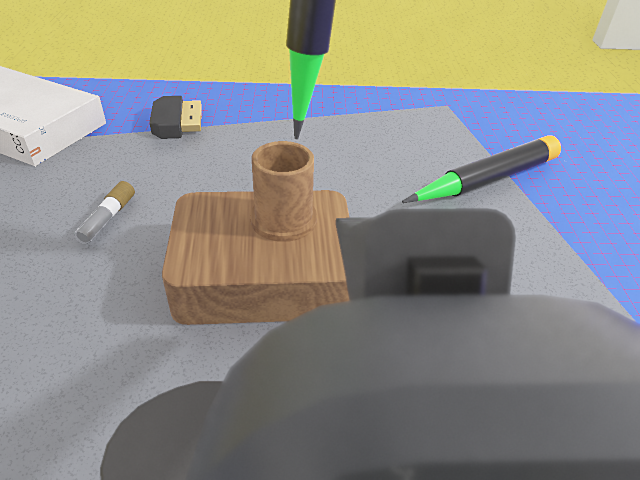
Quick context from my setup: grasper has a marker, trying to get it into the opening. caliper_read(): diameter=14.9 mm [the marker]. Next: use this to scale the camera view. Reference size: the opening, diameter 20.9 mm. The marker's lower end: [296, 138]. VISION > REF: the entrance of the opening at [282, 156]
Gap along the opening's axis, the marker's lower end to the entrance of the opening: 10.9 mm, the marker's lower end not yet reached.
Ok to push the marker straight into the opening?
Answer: Not yet. Swing the marker's upper end 5.8 deg left and 2.2 deg toward the camera, pivoting on its lower end. Shift the marker 5.3 mm left and 4.1 mm away from the camera. Then guide it straight in.

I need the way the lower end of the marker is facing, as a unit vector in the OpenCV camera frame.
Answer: [-0.13, 0.76, 0.64]

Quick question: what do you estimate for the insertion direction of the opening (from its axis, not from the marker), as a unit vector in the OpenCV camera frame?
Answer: [-0.04, 0.73, 0.68]

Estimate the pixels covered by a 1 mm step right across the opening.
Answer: 2.5

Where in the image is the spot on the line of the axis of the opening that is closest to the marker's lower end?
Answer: [282, 132]

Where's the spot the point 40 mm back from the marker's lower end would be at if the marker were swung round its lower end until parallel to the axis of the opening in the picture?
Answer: [297, 33]

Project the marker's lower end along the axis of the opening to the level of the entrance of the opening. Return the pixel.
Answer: [296, 162]

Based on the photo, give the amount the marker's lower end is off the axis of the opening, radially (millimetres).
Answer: 6.7 mm
